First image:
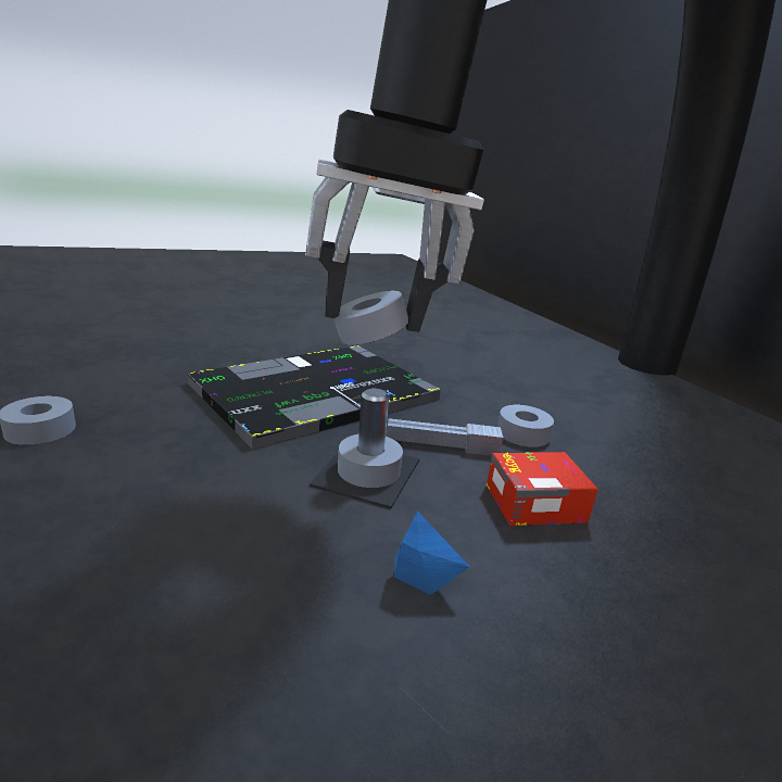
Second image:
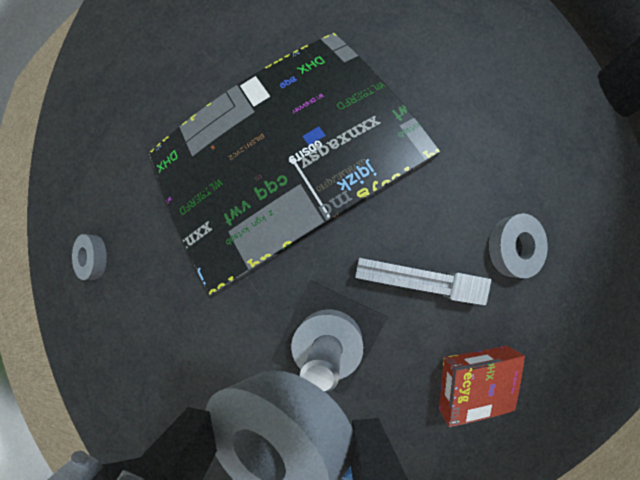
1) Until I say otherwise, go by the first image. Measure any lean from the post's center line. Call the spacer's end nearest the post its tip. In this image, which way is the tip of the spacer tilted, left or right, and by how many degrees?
Right, 22 degrees

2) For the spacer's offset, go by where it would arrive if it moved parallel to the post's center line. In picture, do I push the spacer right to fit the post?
Yes
